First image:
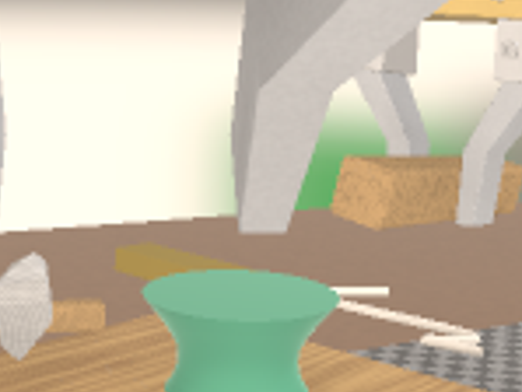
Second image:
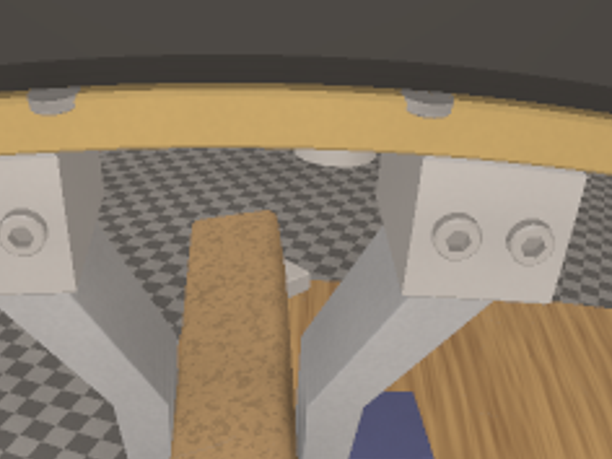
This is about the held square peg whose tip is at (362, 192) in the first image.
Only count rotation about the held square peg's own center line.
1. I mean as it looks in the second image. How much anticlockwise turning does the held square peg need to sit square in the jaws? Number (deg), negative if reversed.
-10
